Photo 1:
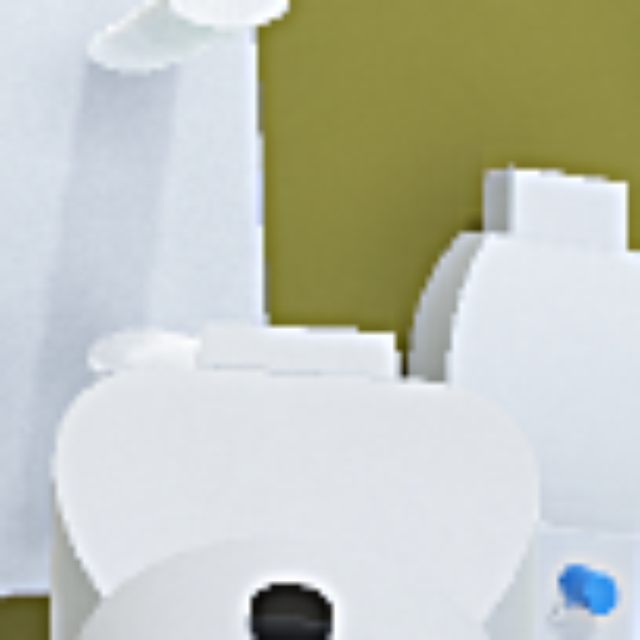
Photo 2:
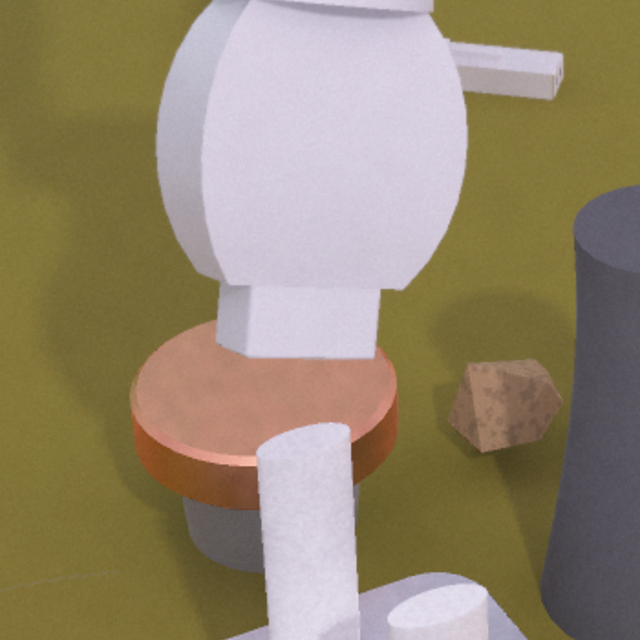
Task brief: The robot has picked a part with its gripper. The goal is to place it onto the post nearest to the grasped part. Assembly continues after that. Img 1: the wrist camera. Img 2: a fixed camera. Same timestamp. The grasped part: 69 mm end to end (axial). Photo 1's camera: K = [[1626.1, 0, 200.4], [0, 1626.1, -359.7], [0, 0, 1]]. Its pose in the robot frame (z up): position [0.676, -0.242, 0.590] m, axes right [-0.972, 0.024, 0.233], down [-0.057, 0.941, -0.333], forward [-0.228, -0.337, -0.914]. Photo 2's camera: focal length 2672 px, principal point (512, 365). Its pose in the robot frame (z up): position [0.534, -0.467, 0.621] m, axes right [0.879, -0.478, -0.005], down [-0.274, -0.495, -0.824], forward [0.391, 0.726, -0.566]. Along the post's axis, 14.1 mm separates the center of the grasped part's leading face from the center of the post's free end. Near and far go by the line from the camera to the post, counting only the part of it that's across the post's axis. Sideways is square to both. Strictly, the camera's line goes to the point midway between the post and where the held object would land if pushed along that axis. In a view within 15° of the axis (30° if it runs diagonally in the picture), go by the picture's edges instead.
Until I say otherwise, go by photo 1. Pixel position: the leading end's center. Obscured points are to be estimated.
(295, 385)

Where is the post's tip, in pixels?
(241, 390)

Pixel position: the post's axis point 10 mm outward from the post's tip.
(271, 400)

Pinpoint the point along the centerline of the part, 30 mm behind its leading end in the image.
(290, 594)

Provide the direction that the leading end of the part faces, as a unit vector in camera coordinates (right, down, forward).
[0.07, 0.00, 1.00]

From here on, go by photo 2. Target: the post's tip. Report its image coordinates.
(303, 441)

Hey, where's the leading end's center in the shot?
(294, 351)

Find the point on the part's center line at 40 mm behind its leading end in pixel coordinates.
(324, 6)

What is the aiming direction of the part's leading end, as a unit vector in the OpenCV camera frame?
[-0.10, 0.98, 0.15]

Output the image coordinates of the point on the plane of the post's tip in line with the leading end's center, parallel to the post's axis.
(301, 450)

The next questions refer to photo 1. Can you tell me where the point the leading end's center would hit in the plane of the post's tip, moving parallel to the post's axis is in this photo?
(251, 371)

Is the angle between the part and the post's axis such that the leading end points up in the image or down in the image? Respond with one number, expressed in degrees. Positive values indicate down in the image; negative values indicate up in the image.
-24

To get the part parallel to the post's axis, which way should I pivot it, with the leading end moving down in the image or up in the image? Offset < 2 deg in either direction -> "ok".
down

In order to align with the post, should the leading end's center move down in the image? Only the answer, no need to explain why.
yes

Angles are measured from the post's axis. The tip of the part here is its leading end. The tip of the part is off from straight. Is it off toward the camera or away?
away

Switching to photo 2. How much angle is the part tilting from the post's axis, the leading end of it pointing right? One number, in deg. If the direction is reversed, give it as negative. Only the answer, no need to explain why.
-8
